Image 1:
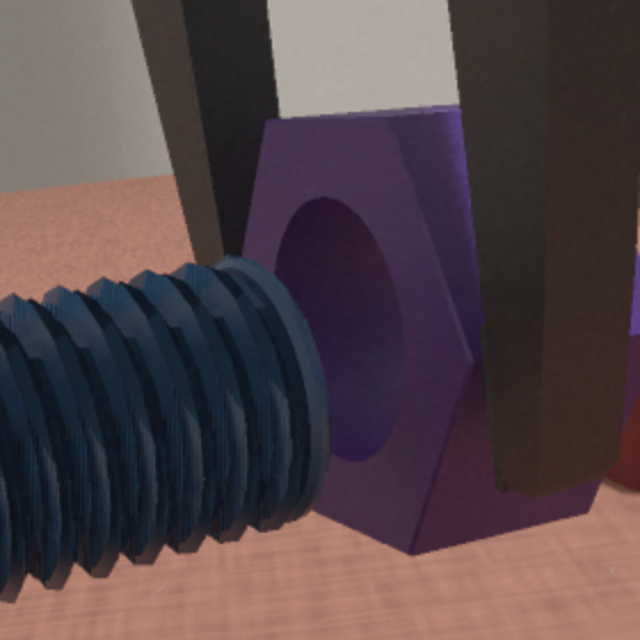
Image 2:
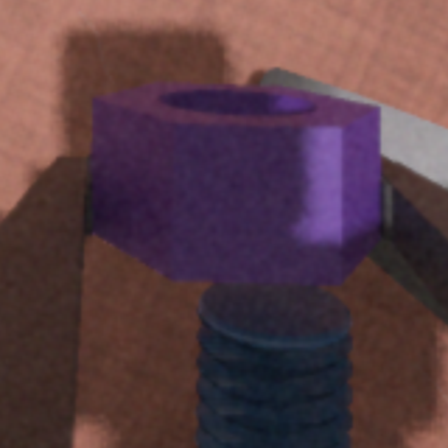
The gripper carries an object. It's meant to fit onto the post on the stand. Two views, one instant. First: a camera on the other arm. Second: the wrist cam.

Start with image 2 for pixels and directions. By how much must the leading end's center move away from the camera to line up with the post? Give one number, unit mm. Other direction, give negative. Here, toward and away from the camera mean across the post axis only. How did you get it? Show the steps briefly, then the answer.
Image 2: leading end at (234, 237), post at (273, 303)
Image 1: leading end at (334, 331), post at (267, 390)
Let g be the gap along the axis, d the offset away from image 2's camera, and s the offset to the right in image 2
s ≈ -6.1 mm
In image 2 it looks 8.5 mm out along the axis: 0.92 g + 0.38 d + 0.01 s = 8.5
In image 1 it looks -3.9 mm across the axis (down is positive): 1.0 d + 0.07 s = -3.9
Solving: g = 10.7 mm, d = -3.5 mm
Answer: 3.5

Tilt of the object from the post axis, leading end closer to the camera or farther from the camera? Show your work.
Leading end at (234, 237)
20 mm back along its center line: (236, 104)
If it were straight, that would be at (236, 105)
The difference has a component of 1.1 px farther from the camera
At about 1.33 px/mm, that's 1.1 / 1.33 = 0.8 mm
Its back end leans asin(0.8 / 20) = 2° that way, so its leading end points closer to the camera
Answer: closer

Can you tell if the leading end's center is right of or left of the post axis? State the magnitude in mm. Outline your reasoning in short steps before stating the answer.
Leading end at (234, 237), post at (273, 303)
Gap along the axis ≈ 10.7 mm
Pushed straight on, it lands at (233, 309)
Its miss has a component of 40.3 px left
Scale that way ≈ 6.65 px/mm
Offset = 40.3 / 6.65 = 6.1 mm
Answer: left, 6.1 mm
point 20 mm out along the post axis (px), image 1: (459, 346)
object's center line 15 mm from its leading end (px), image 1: (468, 310)
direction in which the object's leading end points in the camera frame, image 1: [-0.87, 0.18, -0.45]
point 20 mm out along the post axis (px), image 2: (275, 172)
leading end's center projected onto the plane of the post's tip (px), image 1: (231, 353)
